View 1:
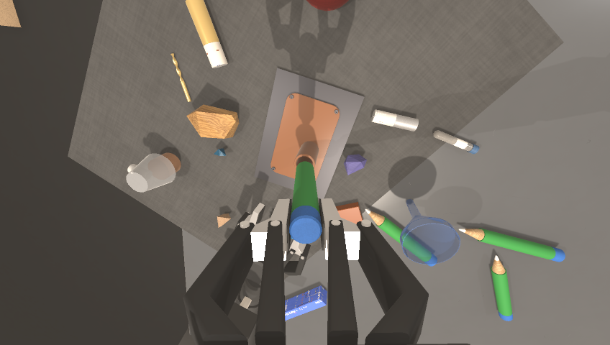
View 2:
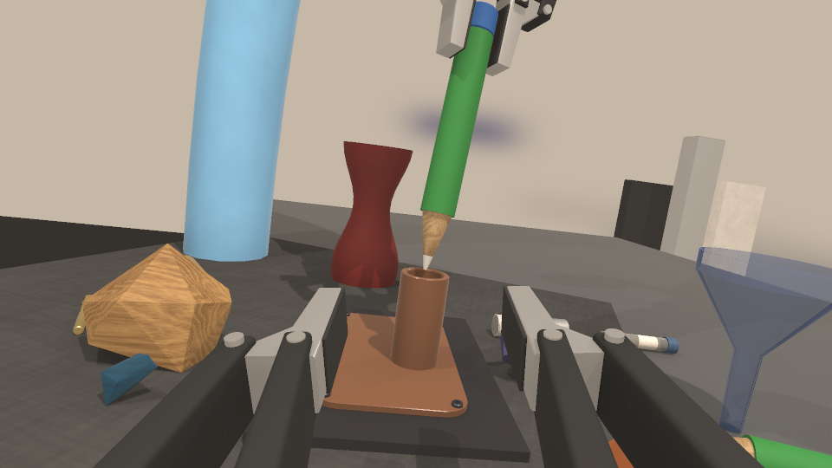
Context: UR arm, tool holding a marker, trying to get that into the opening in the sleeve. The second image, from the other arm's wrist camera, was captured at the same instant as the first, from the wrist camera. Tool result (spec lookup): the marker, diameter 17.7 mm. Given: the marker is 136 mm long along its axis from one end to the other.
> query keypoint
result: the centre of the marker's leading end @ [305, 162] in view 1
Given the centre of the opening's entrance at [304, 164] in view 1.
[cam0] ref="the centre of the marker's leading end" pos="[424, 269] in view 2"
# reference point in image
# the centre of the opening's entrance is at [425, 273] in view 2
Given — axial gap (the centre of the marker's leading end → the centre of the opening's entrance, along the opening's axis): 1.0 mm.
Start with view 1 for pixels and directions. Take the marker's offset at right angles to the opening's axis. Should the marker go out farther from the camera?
Yes
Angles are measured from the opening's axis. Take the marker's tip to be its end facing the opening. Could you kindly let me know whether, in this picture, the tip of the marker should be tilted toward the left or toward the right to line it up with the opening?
The tip should be tilted toward the right.
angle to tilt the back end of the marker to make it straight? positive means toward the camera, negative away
-10°
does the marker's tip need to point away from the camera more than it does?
no
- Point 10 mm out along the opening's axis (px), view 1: [303, 167]
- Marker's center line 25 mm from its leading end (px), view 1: [305, 168]
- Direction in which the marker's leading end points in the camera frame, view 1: [-0.01, -0.31, 0.95]
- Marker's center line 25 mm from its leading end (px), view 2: [435, 221]
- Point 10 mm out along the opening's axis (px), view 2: [427, 253]
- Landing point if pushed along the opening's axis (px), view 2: [424, 271]
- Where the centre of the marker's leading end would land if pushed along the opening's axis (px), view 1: [305, 161]
